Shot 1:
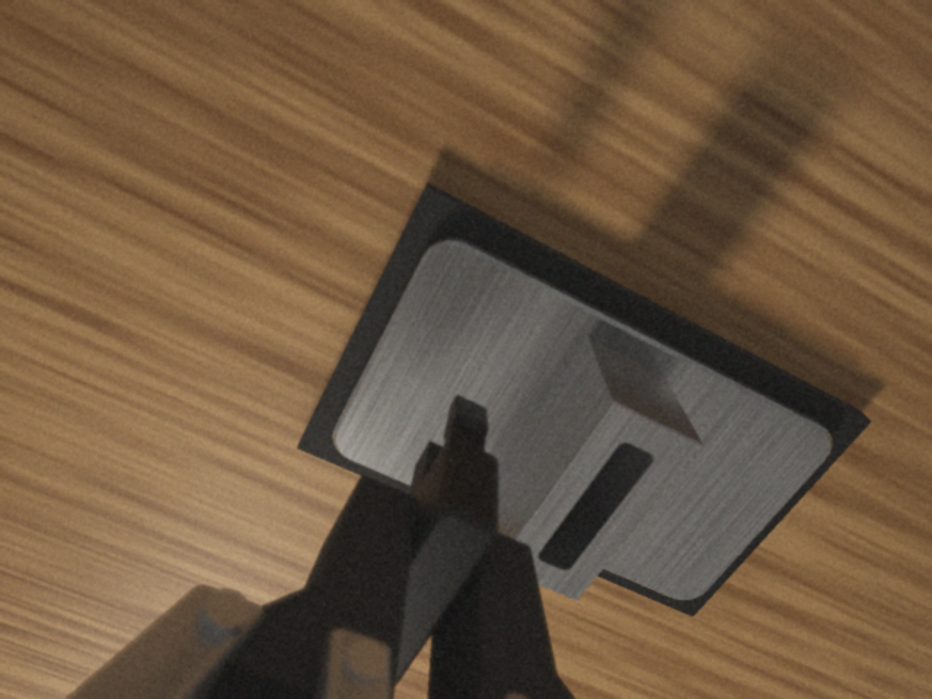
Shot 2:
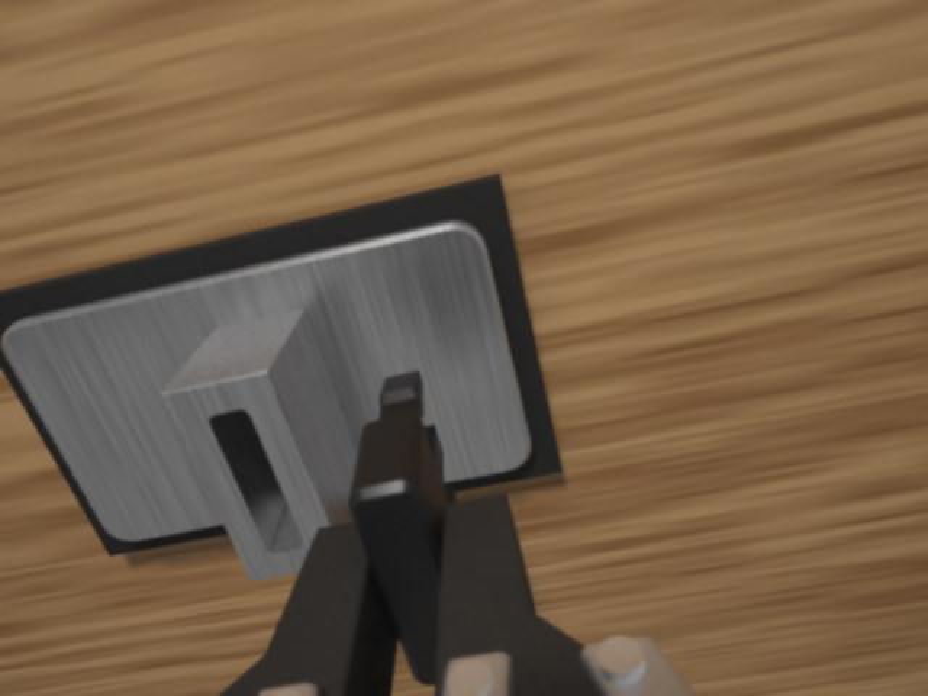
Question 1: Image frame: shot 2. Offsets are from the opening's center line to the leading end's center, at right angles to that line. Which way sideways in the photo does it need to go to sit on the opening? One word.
left
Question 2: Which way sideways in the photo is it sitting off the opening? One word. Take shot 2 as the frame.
right
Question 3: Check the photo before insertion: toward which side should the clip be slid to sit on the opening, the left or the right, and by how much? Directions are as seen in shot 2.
The left, 27.5 mm
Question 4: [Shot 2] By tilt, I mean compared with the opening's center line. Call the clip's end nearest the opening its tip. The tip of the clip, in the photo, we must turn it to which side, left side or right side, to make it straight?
right
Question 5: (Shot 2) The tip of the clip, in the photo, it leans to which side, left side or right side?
left
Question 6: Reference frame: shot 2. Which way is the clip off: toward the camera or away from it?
Toward the camera, 20.8 mm.
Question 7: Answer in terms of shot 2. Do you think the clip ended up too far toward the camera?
Yes
